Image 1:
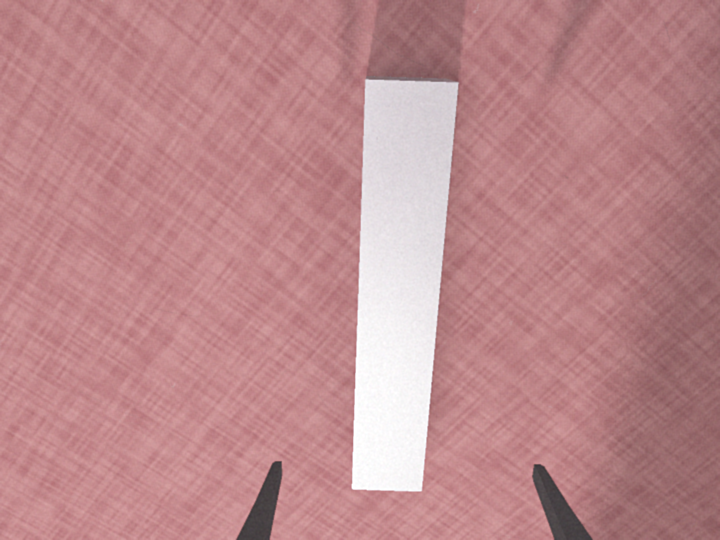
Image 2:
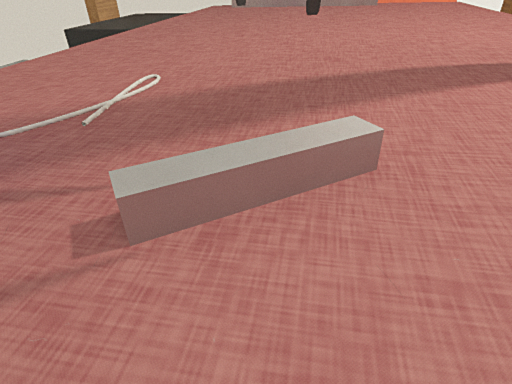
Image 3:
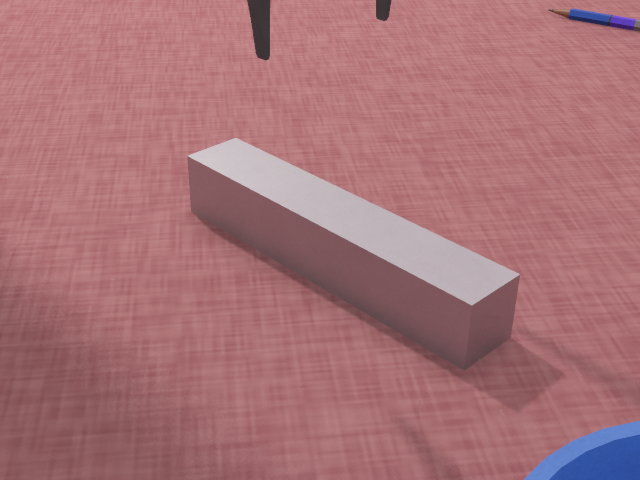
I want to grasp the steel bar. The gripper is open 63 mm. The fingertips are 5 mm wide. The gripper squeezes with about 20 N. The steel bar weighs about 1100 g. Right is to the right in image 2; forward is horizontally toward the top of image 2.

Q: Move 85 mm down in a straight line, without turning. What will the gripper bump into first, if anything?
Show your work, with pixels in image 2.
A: Path of the gripper's tip: (271, 9) to (271, 167)
Height above the table: 100 mm to 15 mm
Nothing is in the way.
Answer: Nothing
